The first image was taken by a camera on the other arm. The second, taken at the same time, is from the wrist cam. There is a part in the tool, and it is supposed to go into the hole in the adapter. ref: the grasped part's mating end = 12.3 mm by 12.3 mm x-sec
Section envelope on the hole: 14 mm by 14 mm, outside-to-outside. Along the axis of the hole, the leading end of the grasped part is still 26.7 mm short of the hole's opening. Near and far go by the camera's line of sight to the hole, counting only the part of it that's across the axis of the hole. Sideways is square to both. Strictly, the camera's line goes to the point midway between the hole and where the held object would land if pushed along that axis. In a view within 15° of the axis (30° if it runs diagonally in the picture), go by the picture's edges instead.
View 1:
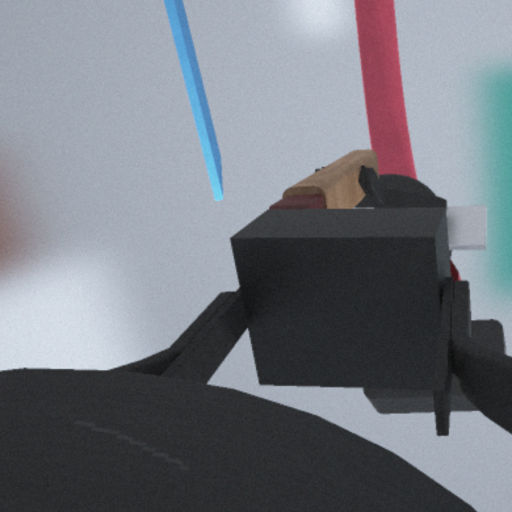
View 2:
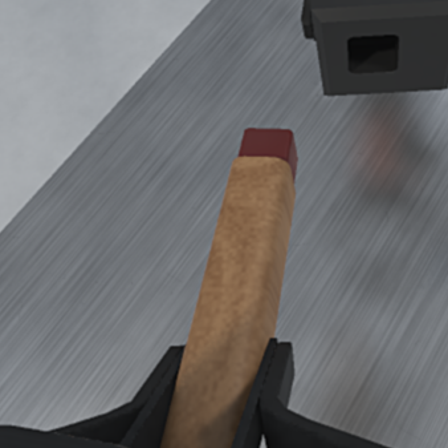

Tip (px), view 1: (291, 225)
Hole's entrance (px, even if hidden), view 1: (350, 279)
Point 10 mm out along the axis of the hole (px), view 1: (364, 257)
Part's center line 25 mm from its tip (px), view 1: (320, 202)
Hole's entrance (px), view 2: (373, 55)
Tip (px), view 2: (272, 143)
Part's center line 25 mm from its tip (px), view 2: (255, 228)
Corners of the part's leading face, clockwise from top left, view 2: (244, 127), (292, 128), (297, 159), (254, 157)
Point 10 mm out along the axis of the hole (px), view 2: (375, 83)
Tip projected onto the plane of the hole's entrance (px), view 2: (276, 64)
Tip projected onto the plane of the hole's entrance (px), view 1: (237, 273)
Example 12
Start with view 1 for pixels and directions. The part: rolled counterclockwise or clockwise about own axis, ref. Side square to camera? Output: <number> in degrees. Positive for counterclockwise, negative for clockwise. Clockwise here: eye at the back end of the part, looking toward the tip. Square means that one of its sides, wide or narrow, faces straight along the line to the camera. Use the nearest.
34
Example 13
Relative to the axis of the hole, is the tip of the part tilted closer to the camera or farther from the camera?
Closer
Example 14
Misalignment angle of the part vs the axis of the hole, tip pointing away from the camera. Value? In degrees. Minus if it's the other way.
-8
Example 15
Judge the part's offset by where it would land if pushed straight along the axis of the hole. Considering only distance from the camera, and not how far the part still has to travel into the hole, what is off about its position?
It is too far from the camera
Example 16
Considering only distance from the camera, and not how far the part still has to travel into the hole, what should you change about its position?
Move it closer to the camera
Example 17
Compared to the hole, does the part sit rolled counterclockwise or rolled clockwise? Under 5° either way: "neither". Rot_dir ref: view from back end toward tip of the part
neither
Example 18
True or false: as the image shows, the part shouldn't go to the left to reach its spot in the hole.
True
